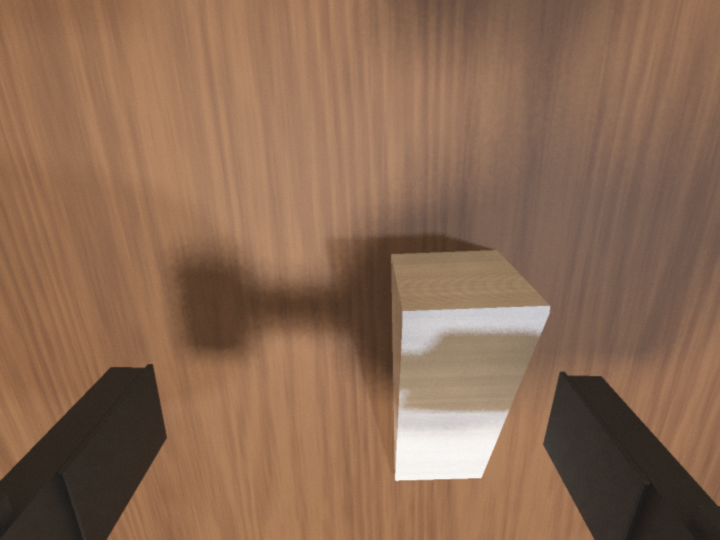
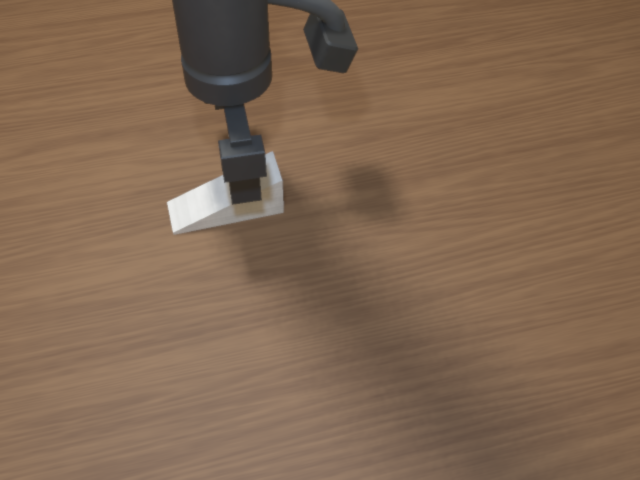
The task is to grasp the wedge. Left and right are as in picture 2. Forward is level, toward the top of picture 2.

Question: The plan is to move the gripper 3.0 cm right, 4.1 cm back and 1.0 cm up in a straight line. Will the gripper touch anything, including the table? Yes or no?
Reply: No
